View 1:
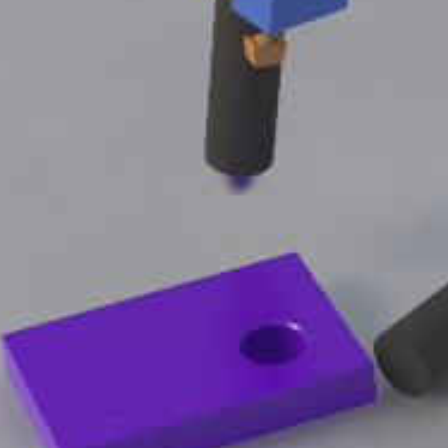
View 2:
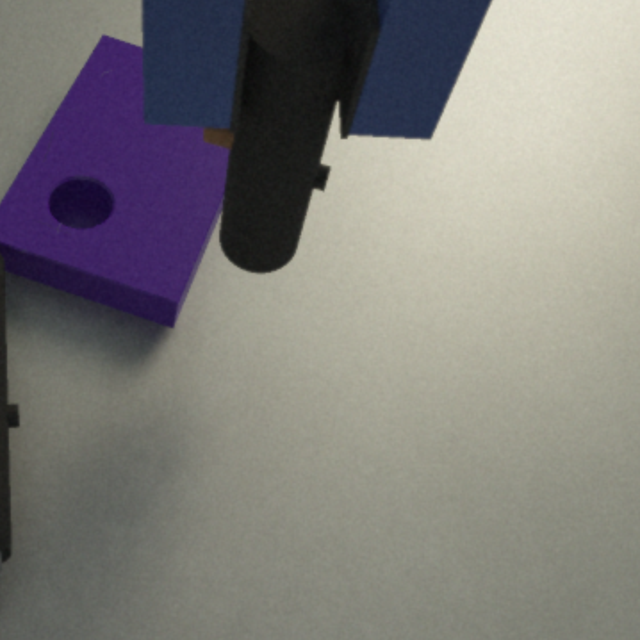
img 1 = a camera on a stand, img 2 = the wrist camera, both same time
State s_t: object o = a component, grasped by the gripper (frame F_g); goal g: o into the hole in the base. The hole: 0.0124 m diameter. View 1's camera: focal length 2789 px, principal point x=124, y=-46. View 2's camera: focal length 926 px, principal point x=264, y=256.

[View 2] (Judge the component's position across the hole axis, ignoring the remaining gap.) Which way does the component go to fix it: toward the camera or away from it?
Away from the camera, 15.1 mm.
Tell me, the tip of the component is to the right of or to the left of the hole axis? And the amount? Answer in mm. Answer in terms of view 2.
Right, 34.0 mm
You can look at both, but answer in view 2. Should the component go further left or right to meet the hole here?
left
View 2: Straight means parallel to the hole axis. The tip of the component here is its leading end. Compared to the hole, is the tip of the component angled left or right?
Right.
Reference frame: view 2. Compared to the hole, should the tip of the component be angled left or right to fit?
Left.
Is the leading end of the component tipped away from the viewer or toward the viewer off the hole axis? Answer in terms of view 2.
Away
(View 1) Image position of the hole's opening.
x=273, y=342
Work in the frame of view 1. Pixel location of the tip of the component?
x=236, y=186
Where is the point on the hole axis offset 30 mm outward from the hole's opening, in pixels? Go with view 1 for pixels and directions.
x=262, y=214
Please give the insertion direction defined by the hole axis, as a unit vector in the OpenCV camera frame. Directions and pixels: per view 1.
[0.09, 0.86, 0.50]
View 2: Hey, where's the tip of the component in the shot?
x=255, y=257
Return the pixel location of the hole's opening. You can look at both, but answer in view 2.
x=80, y=202
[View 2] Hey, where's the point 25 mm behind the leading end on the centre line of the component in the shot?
x=269, y=182
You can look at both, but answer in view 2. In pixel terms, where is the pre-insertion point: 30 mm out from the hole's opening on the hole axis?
x=83, y=93
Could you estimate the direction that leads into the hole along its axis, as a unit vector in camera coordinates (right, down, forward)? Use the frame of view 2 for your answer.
[-0.17, 0.57, 0.80]
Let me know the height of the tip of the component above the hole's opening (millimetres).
11.0 mm
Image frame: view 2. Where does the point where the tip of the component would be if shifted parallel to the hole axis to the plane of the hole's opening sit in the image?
x=245, y=290
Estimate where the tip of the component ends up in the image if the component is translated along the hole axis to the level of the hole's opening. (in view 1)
x=240, y=231
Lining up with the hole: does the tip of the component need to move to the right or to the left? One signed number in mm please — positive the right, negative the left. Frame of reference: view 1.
4.4
